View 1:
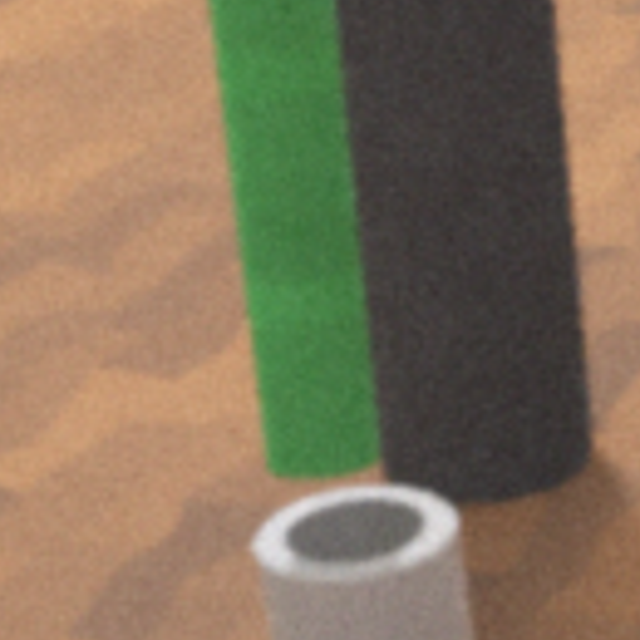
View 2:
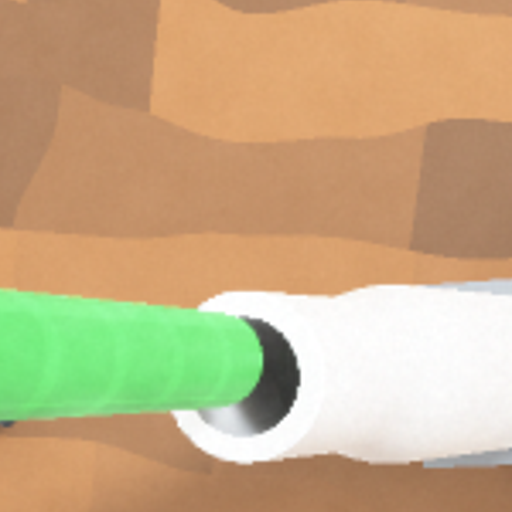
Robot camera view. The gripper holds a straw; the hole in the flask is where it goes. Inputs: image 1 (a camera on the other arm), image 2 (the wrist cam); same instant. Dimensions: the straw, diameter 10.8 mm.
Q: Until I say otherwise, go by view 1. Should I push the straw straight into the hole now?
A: Not yet. Tilt the straw's tail end 2.5 deg left and 7.0 deg to the near side, pivoting on its tip. Move the straw 2 mm right. Then guide it straight in.
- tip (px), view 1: [323, 462]
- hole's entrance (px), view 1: [355, 530]
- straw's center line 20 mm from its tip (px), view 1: [298, 245]
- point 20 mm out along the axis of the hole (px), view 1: [324, 329]
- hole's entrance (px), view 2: [242, 376]
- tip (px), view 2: [215, 359]
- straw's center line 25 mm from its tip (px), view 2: [154, 358]
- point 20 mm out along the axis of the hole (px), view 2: [174, 378]
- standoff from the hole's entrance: 7 mm
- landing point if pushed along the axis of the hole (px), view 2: [238, 359]
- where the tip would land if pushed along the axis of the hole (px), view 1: [334, 531]
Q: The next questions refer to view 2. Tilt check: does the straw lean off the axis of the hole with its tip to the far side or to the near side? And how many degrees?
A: 7.4 deg to the far side
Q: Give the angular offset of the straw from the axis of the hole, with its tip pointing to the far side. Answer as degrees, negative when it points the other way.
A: +7.4
